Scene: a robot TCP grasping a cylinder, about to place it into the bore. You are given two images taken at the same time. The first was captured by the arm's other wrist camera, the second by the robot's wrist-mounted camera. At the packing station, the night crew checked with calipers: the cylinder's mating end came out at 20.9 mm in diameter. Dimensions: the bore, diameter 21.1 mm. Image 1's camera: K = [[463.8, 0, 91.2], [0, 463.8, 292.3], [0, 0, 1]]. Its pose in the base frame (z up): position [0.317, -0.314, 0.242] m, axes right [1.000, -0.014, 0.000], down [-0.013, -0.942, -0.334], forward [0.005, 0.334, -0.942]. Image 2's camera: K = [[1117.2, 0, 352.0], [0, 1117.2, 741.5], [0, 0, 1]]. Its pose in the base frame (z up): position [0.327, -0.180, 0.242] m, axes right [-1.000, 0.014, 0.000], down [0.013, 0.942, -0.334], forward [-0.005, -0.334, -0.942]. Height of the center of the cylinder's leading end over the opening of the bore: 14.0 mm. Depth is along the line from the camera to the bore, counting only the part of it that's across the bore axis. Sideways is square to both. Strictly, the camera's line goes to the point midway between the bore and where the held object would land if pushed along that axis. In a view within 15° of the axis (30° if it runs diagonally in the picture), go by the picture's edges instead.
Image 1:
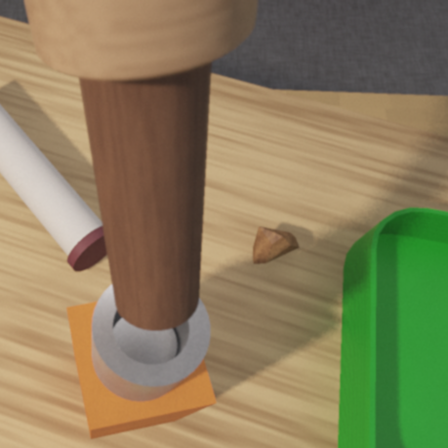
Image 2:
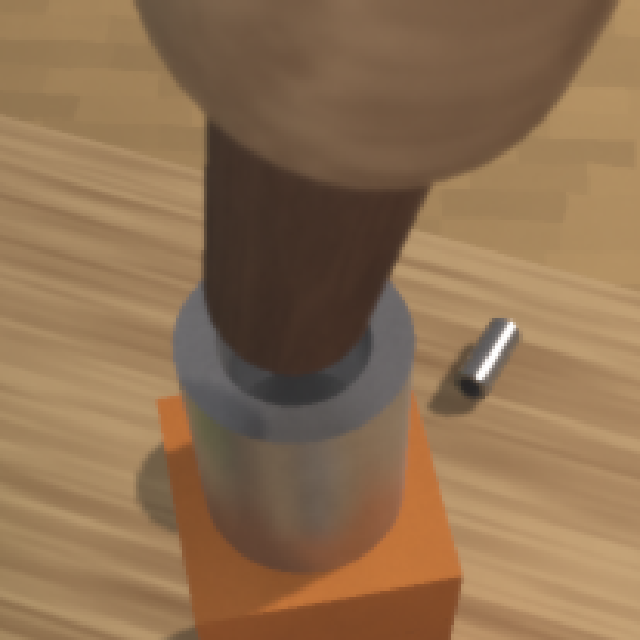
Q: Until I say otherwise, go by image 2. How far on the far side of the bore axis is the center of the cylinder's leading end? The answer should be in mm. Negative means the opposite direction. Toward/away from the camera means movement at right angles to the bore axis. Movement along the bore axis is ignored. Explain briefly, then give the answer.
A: Image 2: tip at (289, 288), bore at (294, 340)
Image 1: tip at (156, 297), bore at (151, 326)
Let g be the gap along the axis, d the offset away from image 2's camera, and s the offset to the right in image 2
s ≈ -0.1 mm
In image 2 it looks 5.9 mm out along the axis: 0.63 g + 0.77 d = 5.9
In image 1 it looks 7.3 mm out along the axis: 0.29 g - 0.83 d - 0.48 s = 7.3
Solving: g = 14.0 mm, d = -3.8 mm
=> -3.8
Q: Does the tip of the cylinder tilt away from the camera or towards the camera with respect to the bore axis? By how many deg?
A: away, 22 deg
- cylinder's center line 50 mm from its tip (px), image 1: (145, 106)
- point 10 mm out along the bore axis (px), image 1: (155, 316)
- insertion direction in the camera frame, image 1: [0.00, 0.33, 0.94]
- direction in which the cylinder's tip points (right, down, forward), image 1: [0.14, 0.65, 0.75]
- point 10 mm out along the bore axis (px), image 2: (290, 286)
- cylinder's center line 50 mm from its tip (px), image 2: (343, 49)
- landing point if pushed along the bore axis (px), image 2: (295, 363)
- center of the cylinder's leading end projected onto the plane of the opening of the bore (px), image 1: (149, 313)
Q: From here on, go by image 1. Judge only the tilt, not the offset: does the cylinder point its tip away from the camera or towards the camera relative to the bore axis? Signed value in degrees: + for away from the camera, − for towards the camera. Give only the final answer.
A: -16
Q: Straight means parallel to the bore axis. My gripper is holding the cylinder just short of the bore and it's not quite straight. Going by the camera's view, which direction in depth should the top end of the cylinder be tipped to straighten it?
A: Toward the camera
